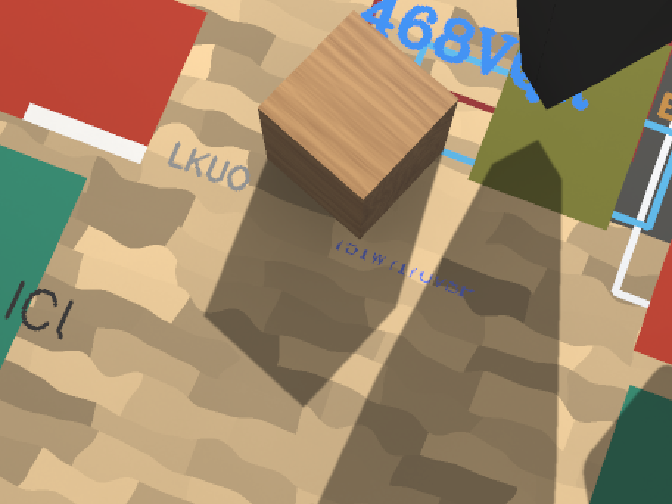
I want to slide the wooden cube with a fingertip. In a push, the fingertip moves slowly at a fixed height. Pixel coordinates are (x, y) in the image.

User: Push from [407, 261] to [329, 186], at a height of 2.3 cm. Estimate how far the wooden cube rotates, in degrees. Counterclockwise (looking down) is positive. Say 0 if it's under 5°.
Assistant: -32
